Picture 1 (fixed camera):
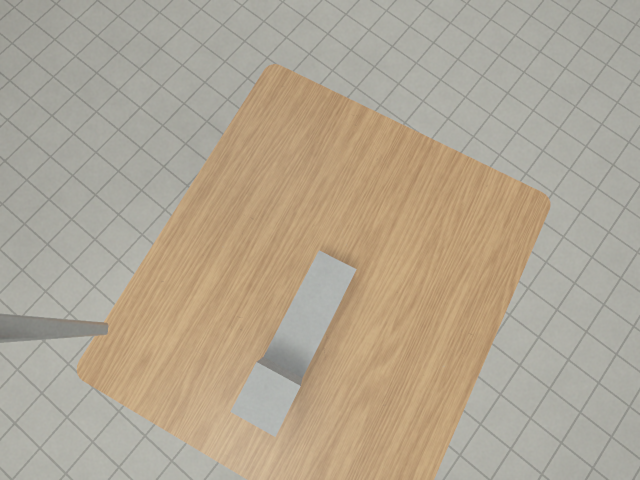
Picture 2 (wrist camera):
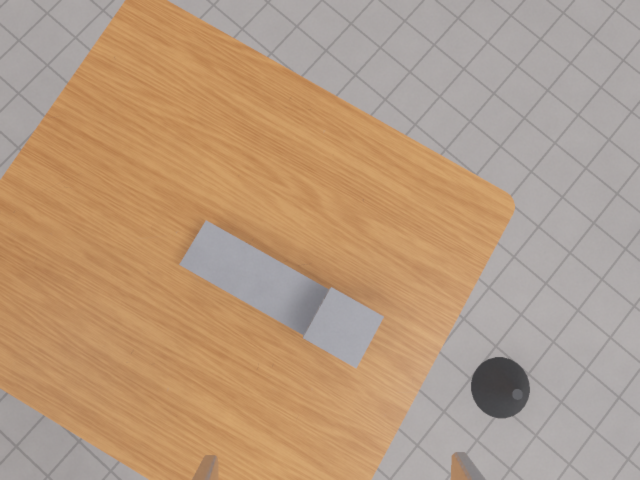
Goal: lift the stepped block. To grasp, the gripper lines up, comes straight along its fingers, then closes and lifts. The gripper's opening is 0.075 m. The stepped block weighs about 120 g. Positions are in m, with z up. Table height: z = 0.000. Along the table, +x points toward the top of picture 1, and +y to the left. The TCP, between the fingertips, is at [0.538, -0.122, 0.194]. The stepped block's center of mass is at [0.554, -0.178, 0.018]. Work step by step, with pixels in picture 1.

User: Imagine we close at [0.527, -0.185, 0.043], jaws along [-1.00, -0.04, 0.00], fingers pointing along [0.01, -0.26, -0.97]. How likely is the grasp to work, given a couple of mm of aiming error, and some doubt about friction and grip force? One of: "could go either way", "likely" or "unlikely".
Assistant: Open fingertips: [295, 341] and [298, 451]
Their height above the table: 0.043 m
Way in: clear.
The fingers overlap it by 0.013 m from their tips.
They meet a corner or a slope.
That's too steep for friction to hold.
Answer: unlikely
